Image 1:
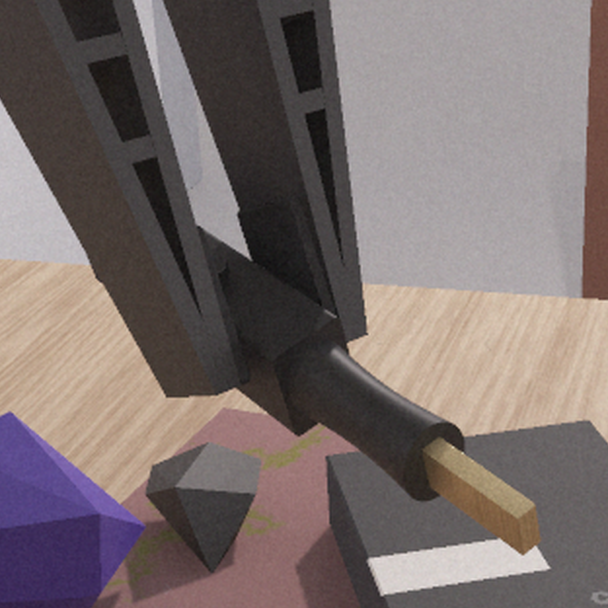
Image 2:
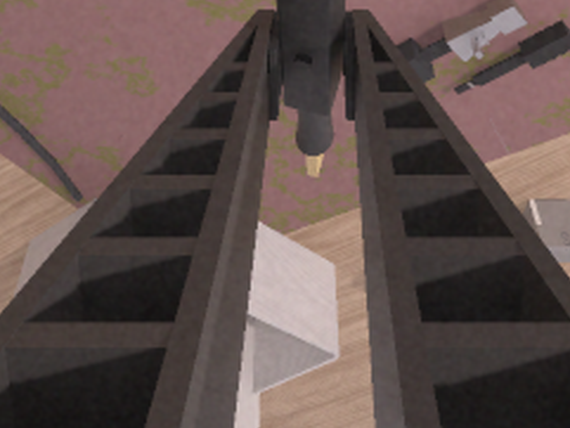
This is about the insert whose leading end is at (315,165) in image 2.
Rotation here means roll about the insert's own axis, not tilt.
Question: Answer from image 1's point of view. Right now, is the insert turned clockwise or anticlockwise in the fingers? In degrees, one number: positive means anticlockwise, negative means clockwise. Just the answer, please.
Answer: 14.7

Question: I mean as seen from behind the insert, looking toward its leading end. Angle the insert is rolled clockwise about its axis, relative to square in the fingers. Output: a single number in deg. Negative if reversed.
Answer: 14.7
